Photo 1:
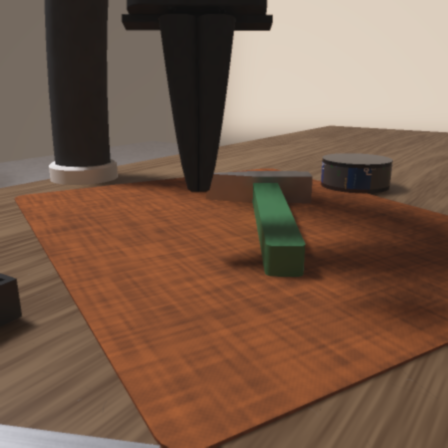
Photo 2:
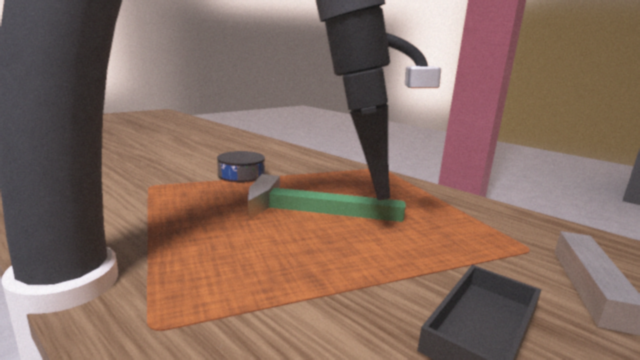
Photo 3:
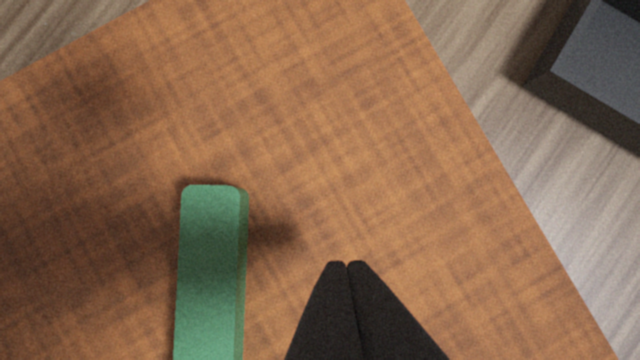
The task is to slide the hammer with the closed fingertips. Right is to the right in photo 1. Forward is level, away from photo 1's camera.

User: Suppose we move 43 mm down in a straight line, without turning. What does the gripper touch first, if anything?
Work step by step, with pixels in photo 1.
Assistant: Path of the gripper's tip: (198, 192) to (199, 247)
Height above the table: 51 mm to 8 mm
Nothing is in the way.
Answer: Nothing
